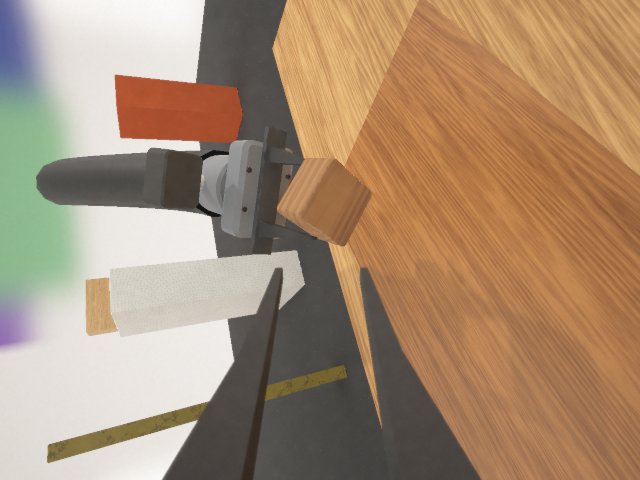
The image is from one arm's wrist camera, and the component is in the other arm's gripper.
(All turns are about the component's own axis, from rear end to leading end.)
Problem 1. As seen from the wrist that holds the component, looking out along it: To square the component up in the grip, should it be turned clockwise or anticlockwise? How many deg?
clockwise, 25.3 deg
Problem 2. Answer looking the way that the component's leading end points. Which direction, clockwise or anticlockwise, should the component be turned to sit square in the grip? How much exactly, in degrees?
clockwise, 25.3 deg
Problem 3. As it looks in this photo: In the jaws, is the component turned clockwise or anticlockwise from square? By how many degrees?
clockwise, 25.3 deg
